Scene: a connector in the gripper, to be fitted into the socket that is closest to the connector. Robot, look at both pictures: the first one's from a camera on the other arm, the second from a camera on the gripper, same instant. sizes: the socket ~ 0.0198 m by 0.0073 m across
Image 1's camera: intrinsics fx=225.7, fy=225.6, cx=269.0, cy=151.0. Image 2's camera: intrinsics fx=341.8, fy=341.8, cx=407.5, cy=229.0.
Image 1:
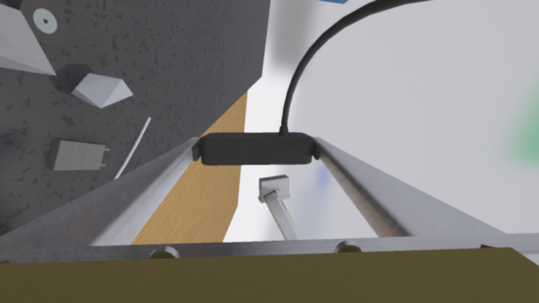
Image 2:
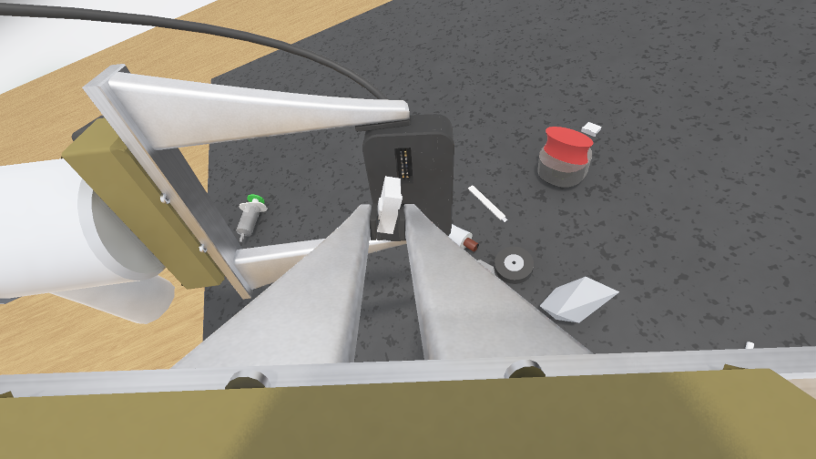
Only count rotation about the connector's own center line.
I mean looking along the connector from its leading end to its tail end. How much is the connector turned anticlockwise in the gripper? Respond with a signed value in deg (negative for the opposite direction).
11
